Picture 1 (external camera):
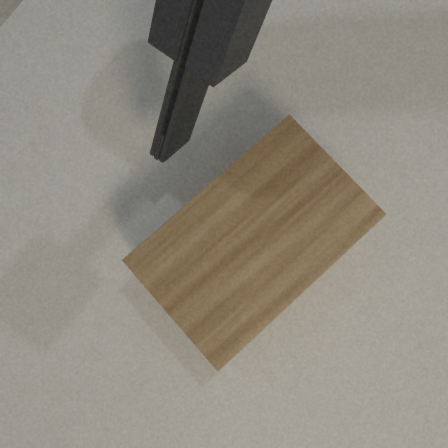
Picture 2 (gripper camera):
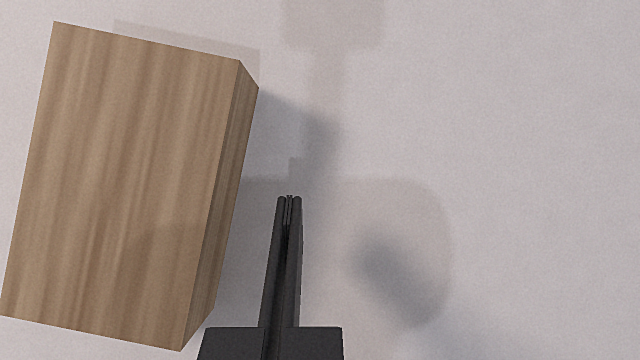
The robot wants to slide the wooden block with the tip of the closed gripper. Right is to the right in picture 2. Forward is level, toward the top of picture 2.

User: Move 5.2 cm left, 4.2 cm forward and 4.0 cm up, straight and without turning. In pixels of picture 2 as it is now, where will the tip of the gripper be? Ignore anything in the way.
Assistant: [73, 76]

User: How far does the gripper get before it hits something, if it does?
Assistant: All the way

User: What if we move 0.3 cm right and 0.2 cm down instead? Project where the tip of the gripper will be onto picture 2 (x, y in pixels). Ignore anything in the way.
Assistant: [298, 220]

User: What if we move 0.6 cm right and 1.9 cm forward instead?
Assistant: [307, 167]

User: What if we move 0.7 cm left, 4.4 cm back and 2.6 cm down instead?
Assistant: [280, 314]
